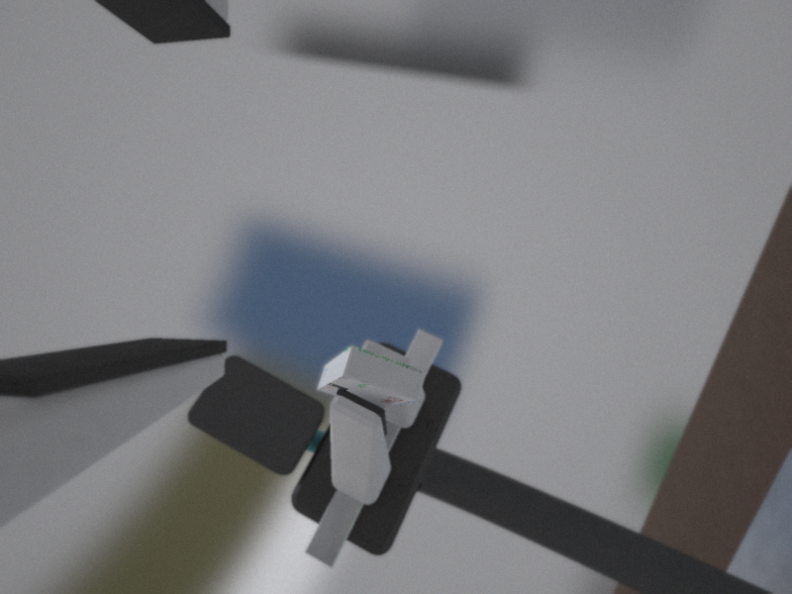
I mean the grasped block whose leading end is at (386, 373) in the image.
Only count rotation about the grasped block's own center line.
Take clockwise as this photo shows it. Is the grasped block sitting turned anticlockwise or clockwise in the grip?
anticlockwise
